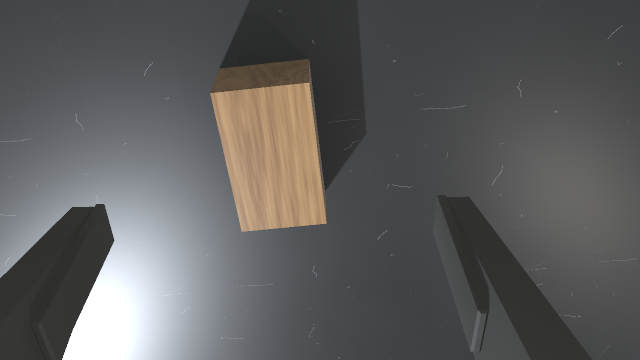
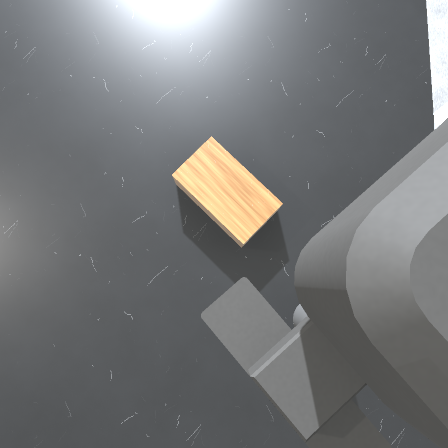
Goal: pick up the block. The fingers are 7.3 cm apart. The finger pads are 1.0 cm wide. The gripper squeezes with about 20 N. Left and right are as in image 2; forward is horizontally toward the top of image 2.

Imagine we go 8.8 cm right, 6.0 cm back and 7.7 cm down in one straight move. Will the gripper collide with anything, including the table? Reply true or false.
false
